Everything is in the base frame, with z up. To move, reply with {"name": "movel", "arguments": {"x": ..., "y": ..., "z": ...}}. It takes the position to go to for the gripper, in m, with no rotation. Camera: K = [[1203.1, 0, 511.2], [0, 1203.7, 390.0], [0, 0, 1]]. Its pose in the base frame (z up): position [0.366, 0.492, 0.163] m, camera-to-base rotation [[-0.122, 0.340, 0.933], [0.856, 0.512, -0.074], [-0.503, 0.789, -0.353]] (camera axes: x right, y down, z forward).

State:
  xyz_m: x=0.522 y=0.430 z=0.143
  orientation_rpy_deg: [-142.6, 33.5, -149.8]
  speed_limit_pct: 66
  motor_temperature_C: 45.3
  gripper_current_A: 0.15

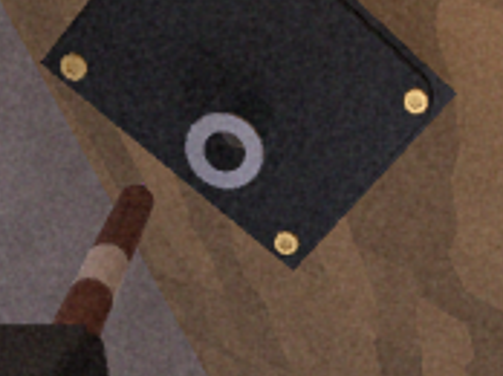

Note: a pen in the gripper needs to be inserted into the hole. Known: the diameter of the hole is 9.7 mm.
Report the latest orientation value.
[-142.6, 33.5, -149.8]
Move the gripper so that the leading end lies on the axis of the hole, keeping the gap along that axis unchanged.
{"name": "movel", "arguments": {"x": 0.516, "y": 0.443, "z": 0.130}}
